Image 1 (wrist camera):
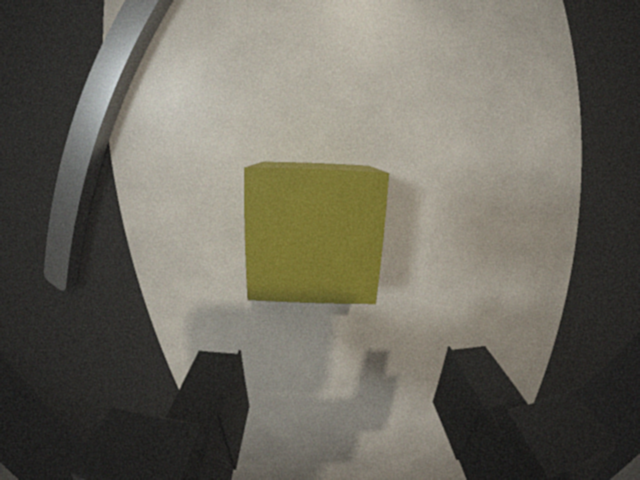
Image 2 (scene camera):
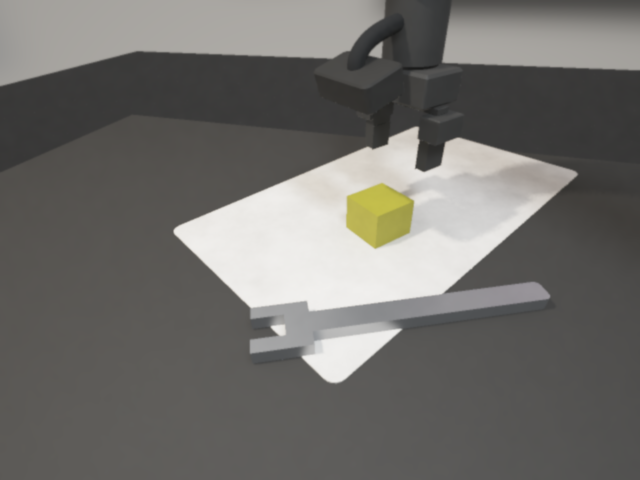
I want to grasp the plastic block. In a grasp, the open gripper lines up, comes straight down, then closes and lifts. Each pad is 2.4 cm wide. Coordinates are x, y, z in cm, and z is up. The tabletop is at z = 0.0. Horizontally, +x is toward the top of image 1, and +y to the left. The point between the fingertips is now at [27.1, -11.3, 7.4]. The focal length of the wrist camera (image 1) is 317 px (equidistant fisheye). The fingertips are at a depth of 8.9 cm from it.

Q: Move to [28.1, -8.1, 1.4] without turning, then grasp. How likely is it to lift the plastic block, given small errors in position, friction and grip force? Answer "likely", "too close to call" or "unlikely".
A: unlikely

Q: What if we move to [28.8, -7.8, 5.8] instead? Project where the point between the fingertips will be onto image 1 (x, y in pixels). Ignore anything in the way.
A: [236, 308]

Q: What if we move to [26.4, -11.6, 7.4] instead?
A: [354, 398]

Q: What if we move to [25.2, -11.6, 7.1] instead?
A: [351, 414]

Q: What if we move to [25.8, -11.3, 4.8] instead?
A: [338, 362]

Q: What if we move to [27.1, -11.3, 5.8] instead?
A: [341, 351]

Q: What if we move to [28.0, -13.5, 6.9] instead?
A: [416, 344]

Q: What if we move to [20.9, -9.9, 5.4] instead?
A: [305, 445]
